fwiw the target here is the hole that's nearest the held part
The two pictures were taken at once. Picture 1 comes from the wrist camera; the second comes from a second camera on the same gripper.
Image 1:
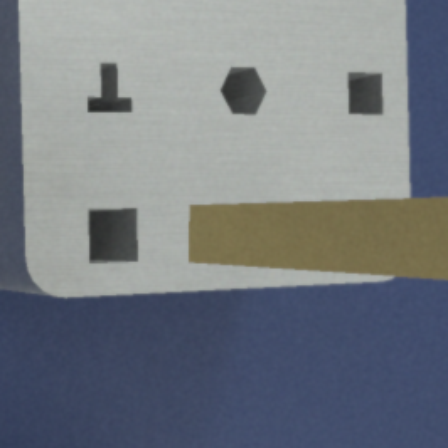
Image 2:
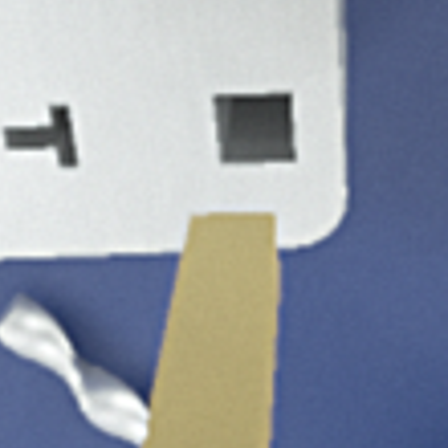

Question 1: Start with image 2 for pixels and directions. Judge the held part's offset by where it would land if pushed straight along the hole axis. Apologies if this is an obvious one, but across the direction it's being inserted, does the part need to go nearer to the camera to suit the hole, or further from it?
further
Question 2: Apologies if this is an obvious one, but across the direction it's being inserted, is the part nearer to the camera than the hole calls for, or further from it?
nearer
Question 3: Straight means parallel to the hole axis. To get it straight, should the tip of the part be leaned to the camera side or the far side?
Lean it 3° to the camera side.
